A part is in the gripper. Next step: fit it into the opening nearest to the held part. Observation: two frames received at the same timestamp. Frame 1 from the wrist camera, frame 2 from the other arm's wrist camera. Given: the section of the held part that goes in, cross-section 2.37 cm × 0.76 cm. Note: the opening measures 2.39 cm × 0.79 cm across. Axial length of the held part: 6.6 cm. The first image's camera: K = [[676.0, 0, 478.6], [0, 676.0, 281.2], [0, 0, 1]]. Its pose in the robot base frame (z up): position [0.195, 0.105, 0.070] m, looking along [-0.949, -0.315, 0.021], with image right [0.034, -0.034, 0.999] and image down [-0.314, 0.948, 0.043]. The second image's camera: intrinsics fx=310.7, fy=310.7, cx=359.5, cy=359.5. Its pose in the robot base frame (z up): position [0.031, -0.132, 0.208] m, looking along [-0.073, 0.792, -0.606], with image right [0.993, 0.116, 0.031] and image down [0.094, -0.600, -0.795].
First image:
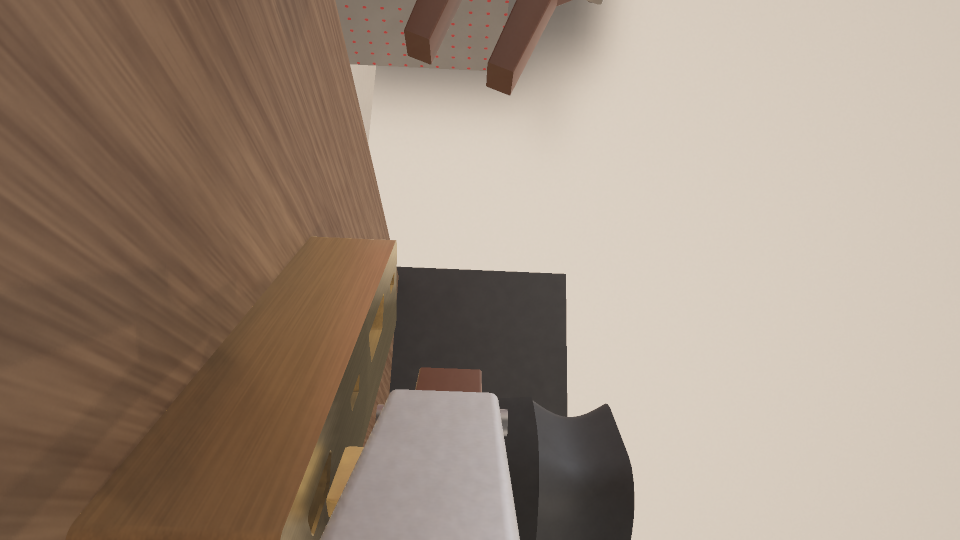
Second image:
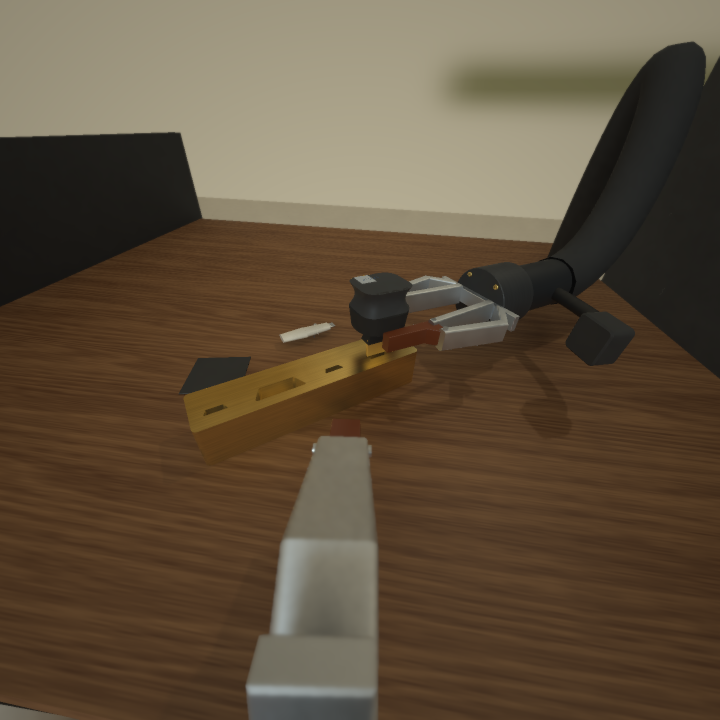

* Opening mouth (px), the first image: (321,495)
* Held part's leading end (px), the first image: (336,484)
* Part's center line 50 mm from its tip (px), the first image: (542,498)
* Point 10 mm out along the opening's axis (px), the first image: (363,496)
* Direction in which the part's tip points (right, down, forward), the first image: [-1.00, -0.07, -0.02]
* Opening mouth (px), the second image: (379,352)
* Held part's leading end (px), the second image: (375,351)
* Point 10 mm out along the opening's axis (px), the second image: (380,343)
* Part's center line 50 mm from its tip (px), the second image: (379,301)
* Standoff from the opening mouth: 2.8 mm
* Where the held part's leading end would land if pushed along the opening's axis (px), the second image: (375,353)
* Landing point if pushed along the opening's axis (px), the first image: (324,483)
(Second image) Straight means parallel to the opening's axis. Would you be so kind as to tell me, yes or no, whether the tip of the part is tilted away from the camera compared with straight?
No
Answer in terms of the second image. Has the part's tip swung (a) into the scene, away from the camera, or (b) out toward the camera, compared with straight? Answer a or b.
b
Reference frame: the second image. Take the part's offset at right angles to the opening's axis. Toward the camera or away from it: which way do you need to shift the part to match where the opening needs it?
Away
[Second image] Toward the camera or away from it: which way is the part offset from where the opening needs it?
Toward
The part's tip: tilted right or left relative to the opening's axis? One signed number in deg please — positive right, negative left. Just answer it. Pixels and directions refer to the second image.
0.3
